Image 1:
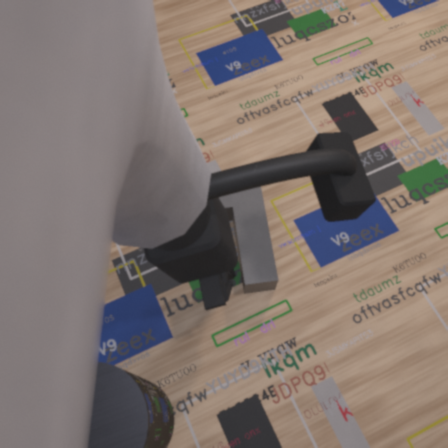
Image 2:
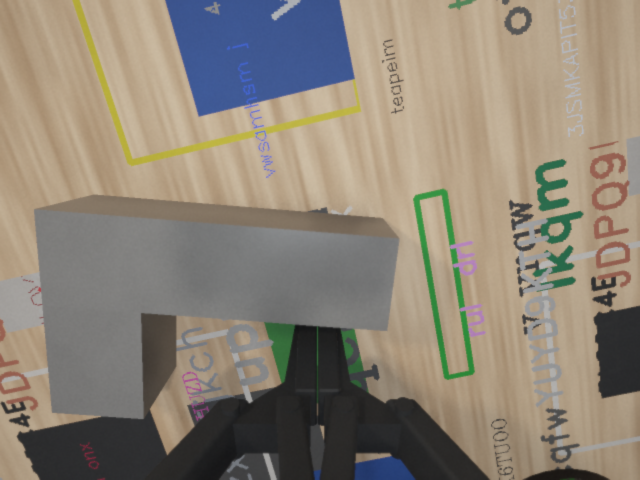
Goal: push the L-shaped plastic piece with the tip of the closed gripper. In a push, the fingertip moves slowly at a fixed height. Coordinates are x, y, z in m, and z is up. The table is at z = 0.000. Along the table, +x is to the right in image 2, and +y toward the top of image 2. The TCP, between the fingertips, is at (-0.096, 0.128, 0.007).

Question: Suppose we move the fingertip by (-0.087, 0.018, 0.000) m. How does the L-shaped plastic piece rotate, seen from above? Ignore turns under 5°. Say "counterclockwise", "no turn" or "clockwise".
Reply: clockwise
